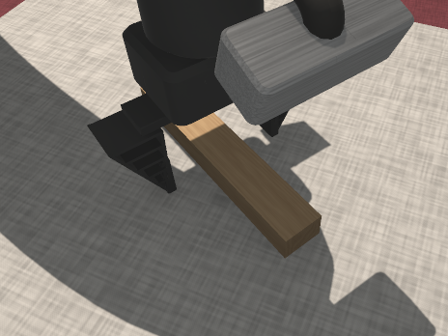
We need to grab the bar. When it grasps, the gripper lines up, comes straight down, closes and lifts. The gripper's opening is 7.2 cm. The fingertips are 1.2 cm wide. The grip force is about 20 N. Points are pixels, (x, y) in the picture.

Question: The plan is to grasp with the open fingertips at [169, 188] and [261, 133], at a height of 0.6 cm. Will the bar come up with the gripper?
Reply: Yes.
